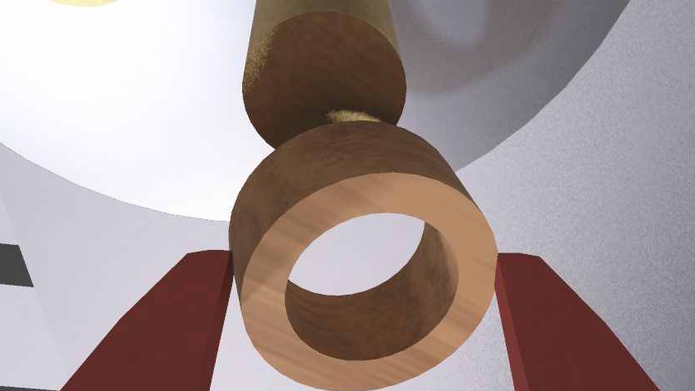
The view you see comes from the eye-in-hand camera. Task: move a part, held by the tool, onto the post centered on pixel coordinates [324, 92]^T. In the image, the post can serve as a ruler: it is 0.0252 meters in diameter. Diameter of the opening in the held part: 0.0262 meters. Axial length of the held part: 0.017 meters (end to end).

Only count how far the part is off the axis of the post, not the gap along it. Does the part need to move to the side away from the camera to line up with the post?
No
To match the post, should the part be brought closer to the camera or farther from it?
Closer
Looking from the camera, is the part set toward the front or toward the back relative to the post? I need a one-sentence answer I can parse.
It is set toward the back.
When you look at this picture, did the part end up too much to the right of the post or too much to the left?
right
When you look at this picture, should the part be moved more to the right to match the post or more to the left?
left
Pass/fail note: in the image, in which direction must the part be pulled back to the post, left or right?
Left
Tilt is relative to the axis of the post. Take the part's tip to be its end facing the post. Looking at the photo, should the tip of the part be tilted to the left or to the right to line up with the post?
To the right.
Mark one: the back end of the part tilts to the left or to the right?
right
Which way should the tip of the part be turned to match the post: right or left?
Right
